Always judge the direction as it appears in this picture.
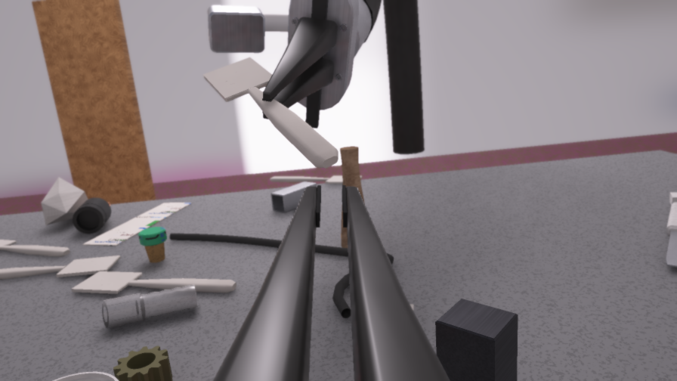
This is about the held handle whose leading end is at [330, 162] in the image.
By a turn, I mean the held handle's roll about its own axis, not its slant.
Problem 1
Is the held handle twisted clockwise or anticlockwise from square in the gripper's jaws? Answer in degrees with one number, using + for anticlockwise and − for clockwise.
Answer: 16

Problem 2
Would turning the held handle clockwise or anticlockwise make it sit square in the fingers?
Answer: Clockwise
